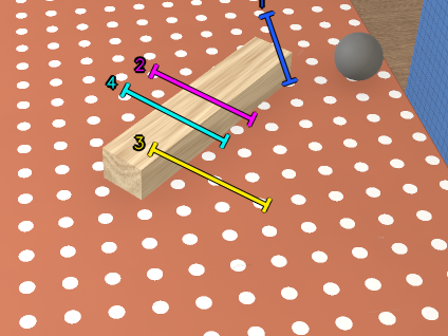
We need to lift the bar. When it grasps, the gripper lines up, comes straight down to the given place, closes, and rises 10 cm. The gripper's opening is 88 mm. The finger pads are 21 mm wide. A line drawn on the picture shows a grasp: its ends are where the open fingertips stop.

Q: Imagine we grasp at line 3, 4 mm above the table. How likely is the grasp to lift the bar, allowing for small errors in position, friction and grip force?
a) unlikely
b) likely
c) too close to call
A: a
